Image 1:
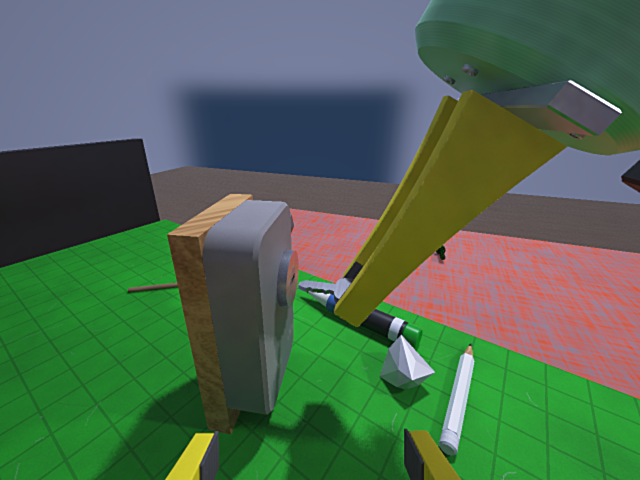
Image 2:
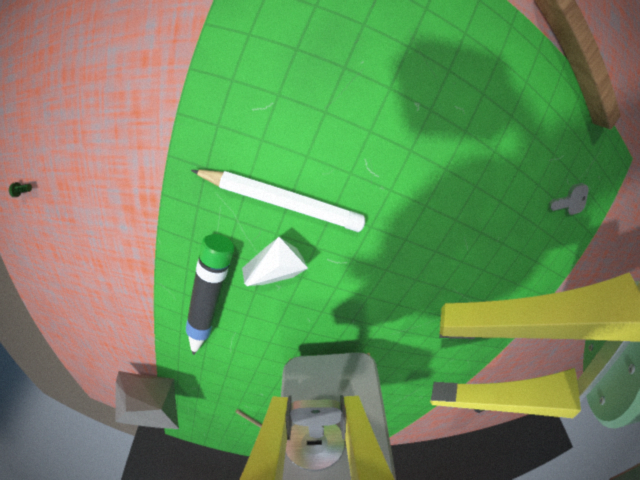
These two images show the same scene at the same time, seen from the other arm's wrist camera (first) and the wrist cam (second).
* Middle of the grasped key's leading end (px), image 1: (298, 285)
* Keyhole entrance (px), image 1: (292, 278)
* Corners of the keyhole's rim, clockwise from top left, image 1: (294, 272), (294, 276), (291, 284), (291, 280)
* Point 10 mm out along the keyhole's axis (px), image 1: (310, 280)
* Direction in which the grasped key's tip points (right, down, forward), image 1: [-0.98, -0.09, 0.20]
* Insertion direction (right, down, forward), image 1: [-0.99, -0.07, 0.15]
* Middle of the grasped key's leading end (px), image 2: (317, 435)
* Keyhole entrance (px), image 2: (314, 442)
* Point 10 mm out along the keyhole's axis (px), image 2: (312, 437)
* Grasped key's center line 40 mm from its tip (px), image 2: (315, 405)
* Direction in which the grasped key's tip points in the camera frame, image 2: [0.03, 0.88, 0.48]
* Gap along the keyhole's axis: 3.8 mm
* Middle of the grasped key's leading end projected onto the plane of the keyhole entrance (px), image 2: (318, 437)
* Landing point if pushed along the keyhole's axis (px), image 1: (292, 284)
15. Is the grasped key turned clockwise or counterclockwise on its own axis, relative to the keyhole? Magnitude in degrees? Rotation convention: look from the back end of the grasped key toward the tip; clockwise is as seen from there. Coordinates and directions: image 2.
0.0°
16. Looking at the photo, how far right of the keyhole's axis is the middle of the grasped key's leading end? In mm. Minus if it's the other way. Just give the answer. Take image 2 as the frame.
+2.6
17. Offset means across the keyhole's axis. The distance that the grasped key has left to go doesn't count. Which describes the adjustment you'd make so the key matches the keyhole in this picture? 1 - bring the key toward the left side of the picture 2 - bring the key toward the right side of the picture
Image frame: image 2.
1
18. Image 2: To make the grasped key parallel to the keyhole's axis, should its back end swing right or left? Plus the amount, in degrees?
Left, 2.9°
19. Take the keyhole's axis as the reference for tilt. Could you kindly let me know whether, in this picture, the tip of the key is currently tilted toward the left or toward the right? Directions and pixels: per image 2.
The tip is tilted toward the left.
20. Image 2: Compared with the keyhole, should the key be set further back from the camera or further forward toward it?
Further forward
